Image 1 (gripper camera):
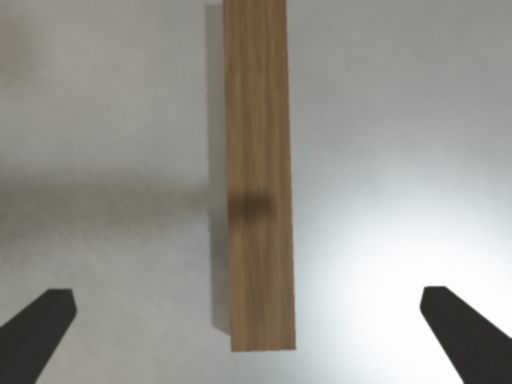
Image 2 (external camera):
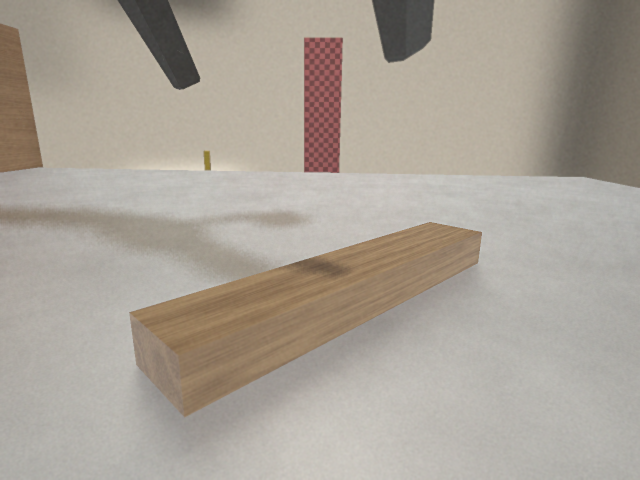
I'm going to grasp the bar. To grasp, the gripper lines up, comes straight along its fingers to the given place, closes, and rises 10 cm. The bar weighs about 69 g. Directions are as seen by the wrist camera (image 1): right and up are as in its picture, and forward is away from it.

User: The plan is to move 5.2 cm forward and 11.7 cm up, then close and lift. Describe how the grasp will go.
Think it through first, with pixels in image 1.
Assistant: Open fingertips: (137, 4) and (366, 5)
Their height above the table: 4.2 cm
Way in: clear.
Between the pads: nothing. They close 2.4 cm short of it.
Answer: The fingers miss it, and close on air.

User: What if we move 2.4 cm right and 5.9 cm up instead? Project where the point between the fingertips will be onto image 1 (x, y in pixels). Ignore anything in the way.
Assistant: (331, 102)

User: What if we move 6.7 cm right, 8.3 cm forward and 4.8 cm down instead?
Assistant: (375, 338)

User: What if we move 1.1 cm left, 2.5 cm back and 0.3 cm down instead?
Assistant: (197, 345)
